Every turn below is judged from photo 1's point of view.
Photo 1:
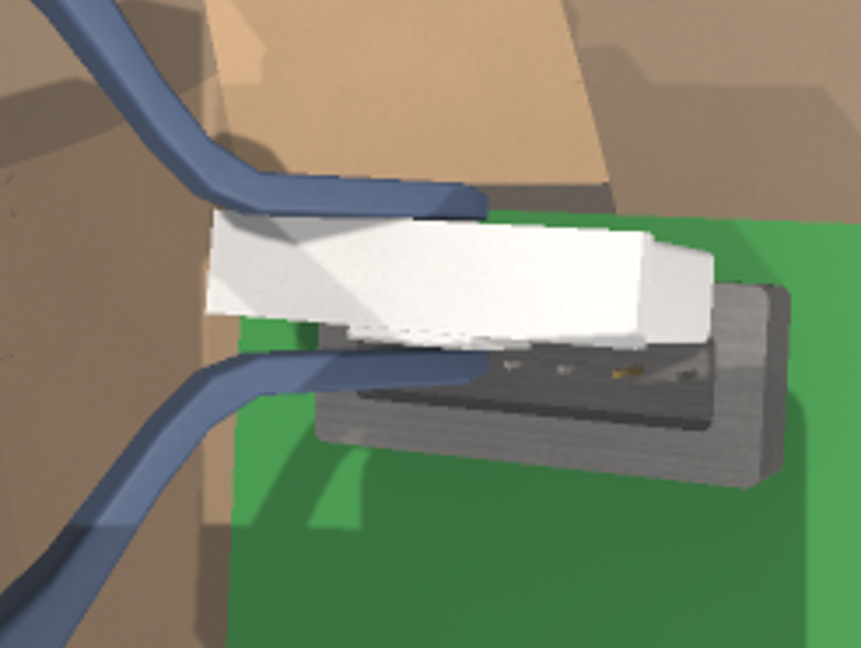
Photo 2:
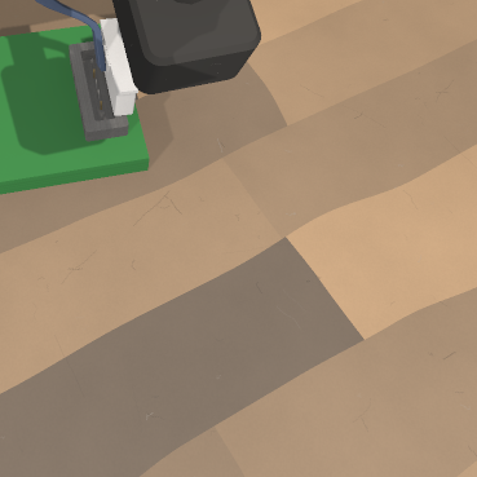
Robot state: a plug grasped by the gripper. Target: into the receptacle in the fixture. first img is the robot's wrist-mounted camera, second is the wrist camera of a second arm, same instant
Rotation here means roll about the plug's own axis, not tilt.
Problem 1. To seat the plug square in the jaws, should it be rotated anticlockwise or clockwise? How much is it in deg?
anticlockwise, 4°
